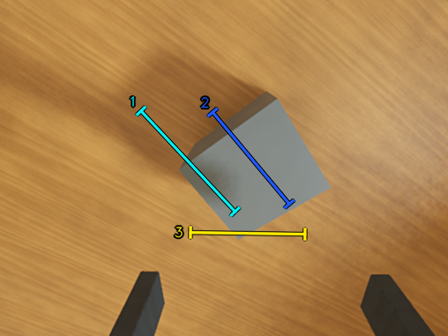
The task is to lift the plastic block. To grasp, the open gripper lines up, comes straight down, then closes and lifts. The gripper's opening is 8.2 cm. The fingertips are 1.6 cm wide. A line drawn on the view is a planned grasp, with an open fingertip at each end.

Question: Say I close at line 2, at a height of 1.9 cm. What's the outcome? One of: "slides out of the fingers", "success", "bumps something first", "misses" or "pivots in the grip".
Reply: success
